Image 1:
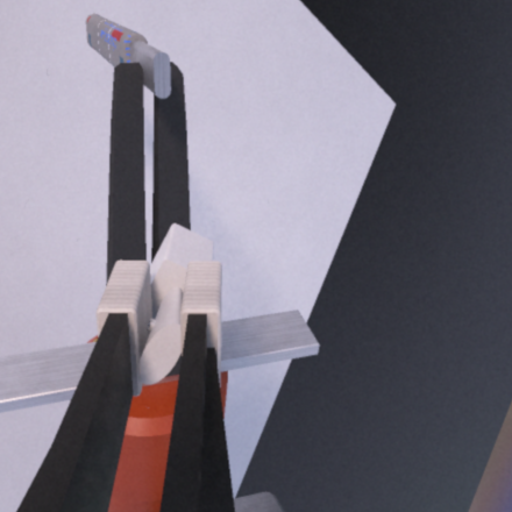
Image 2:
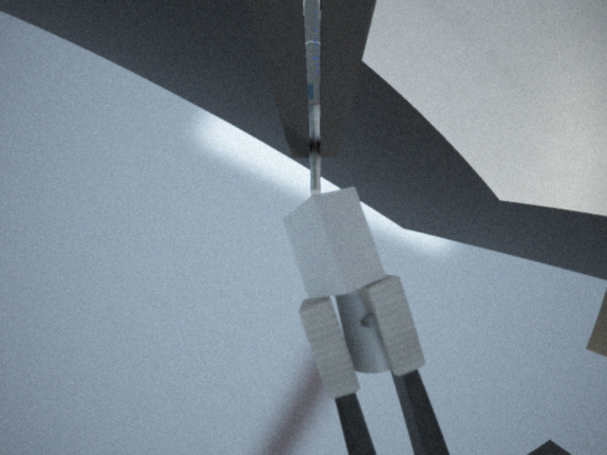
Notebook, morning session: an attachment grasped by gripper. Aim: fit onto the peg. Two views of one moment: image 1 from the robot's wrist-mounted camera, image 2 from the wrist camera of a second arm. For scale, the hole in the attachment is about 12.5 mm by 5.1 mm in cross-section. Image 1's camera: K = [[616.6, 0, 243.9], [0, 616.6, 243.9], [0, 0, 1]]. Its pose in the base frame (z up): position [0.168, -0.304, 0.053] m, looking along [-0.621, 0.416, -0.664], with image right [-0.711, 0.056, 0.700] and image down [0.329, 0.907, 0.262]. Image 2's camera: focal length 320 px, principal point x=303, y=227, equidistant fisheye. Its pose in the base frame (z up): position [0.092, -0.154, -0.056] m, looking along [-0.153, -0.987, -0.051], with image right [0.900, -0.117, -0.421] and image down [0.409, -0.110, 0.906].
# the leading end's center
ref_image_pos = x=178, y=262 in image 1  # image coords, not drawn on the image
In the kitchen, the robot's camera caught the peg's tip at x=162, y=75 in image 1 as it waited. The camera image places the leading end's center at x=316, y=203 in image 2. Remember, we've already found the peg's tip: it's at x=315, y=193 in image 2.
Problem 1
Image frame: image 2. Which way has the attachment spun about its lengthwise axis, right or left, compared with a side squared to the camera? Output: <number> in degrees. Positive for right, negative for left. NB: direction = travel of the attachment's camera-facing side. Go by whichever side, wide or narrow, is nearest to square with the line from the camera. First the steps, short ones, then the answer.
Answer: Across its leading end, its midline runs from x=294, y=208 to x=336, y=199
Square to the camera, that would run from x=293, y=211 to x=339, y=195
So it's rolled about 30° right
Final answer: 30
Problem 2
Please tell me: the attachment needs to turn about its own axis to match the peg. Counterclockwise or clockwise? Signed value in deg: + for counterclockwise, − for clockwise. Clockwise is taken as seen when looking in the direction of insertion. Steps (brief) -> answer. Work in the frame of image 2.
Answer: Across its leading end, its midline runs from x=294, y=208 to x=336, y=199
Matched to the peg, that would run from x=293, y=211 to x=339, y=196
So it's rolled about 27° clockwise
Final answer: 27
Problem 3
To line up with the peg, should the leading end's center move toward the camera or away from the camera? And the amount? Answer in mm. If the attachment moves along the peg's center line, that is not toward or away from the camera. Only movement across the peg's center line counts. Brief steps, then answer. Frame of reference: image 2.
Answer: Image 2: leading end at x=316, y=203, peg at x=315, y=193
Image 1: leading end at x=178, y=262, peg at x=162, y=75
Let g be the gap along the axis, d the offset away from image 2's camera, and s the offset to the right in image 2
s ≈ 0.2 mm
In image 2 it looks 2.6 mm out along the axis: 0.98 g + 0.22 d = 2.6
In image 1 it looks 38.7 mm across the axis (down is positive): -0.83 d + 0.56 s = 38.7
Solving: g = 13.1 mm, d = -46.5 mm
Final answer: away, 46.5 mm
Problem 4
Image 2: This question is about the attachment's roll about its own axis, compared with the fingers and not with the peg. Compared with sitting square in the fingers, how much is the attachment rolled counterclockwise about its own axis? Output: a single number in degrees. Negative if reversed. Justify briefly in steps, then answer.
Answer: Across its leading end, its midline runs from x=294, y=208 to x=336, y=199
Square in the fingers, that would run from x=293, y=211 to x=339, y=196
So it's rolled about 27° clockwise
Final answer: -27
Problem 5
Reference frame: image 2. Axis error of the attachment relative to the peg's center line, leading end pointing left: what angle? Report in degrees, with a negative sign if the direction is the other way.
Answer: 18
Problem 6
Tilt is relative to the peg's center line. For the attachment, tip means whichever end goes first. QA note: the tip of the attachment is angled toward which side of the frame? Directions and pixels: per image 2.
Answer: Left
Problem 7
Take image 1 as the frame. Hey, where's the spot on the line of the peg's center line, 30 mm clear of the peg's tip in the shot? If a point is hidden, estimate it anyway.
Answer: x=192, y=95
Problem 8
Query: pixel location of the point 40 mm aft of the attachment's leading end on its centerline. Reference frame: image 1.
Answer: x=162, y=344
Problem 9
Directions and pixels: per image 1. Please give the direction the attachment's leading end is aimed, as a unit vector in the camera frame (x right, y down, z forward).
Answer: [-0.02, -0.40, 0.92]
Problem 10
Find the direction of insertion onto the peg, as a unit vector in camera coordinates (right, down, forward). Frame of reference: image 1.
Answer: [-0.33, -0.38, 0.87]
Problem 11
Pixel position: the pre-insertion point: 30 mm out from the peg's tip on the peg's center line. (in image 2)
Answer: x=316, y=268
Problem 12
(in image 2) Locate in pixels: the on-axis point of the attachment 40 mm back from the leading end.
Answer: x=366, y=353
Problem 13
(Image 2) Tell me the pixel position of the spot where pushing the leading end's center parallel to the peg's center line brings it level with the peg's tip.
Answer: x=315, y=154
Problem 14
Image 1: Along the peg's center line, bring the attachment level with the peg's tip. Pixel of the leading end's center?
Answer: x=167, y=243
